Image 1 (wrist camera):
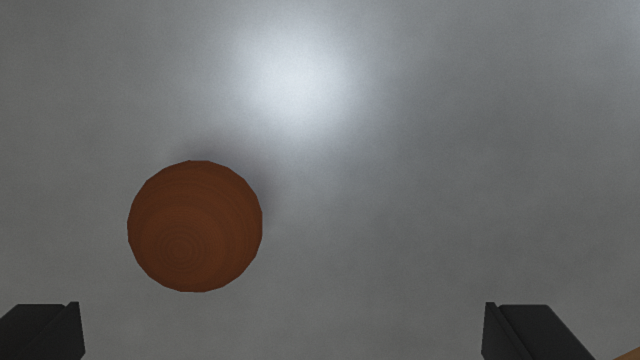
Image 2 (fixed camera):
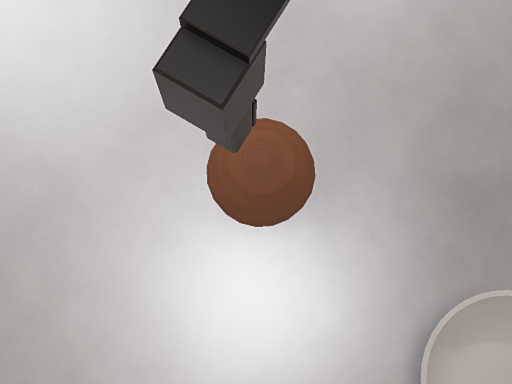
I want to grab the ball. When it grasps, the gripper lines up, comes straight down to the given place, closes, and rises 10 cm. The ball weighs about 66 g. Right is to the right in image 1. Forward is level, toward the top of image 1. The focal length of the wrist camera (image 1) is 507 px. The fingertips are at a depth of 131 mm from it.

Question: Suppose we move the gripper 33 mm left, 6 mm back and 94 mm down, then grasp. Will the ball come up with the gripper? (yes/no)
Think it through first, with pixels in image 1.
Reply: Open fingertips: [106, 226] and [340, 226]
Their height above the table: 36 mm
Way in: clear.
The fingers overlap it by 23 mm from their tips.
Width at the pads: 56 mm
Once gripped, the pads press on it about 10° from head-on.
Weight: about 66 g
Center of mass: [197, 225], 2 mm horizontally from the middle of where it's gripped
The pads can hold that.
Answer: yes

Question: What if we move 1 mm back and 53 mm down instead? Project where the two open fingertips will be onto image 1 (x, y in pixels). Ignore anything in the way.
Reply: [150, 250] and [437, 251]

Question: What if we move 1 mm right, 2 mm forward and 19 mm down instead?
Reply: [116, 287] and [467, 287]

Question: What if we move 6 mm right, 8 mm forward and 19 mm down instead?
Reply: [131, 268] and [486, 268]

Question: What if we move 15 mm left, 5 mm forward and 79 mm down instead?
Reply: [132, 211] and [385, 211]

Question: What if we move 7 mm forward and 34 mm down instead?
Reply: [128, 249] and [451, 249]

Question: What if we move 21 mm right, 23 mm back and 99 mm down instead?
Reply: [233, 257] and [458, 257]
